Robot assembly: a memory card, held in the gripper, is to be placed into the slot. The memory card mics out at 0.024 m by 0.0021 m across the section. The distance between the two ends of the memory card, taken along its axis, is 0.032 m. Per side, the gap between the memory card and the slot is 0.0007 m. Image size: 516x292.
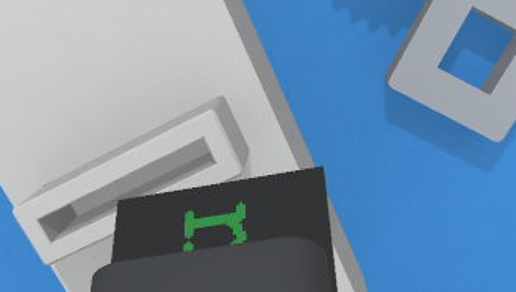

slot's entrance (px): (123, 193)
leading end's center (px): (219, 188)
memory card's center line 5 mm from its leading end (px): (219, 221)
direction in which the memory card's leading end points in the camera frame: [0.00, -0.84, 0.54]
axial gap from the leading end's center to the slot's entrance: 9 mm
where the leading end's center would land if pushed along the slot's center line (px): (227, 170)
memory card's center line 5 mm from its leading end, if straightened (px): (215, 200)

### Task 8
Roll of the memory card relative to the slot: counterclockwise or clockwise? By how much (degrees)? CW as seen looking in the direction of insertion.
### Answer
clockwise, 15°

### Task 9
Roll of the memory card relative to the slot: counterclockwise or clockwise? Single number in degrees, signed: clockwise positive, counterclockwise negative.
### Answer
15

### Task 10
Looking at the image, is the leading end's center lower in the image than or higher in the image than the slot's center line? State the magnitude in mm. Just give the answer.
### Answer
higher, 3 mm

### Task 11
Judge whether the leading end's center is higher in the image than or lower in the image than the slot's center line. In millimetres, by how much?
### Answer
higher, 3 mm

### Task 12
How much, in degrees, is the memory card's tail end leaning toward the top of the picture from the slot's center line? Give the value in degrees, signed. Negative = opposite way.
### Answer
-32

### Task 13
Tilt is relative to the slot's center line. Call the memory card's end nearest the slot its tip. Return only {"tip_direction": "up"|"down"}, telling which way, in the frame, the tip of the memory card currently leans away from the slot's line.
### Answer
{"tip_direction": "up"}

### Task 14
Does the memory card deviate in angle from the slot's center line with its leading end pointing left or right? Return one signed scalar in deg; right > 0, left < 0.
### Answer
-5
